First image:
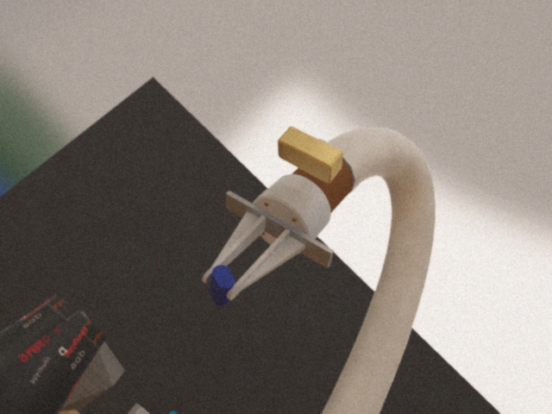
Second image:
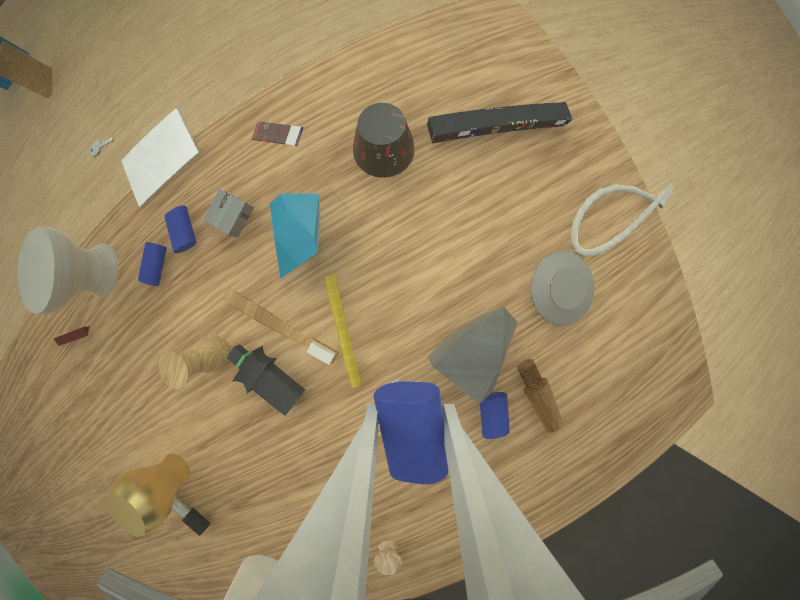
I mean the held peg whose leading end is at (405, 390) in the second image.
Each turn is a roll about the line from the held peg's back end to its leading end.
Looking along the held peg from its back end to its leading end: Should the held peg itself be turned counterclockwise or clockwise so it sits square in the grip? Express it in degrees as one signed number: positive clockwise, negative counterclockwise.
23
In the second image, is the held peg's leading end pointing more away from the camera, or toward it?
Toward
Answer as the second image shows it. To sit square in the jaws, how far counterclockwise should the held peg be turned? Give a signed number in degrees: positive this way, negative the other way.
23
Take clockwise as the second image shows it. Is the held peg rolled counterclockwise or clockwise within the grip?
Clockwise
